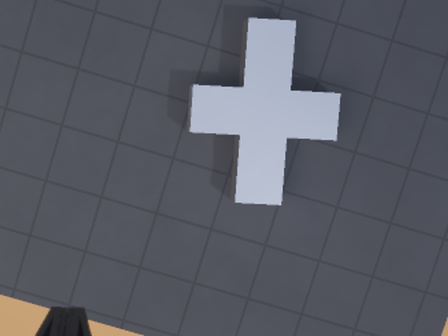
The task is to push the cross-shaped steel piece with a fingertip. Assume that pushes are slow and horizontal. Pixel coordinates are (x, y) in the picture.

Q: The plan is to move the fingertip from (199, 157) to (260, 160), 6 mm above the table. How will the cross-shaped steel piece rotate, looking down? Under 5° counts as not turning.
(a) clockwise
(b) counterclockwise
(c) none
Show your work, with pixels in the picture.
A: In the picture, it goes mostly right.
The center of mass is at (262, 112).
The push's line passes below the center of mass.
Pushing right, below the center of mass, turns it counterclockwise.
Answer: b
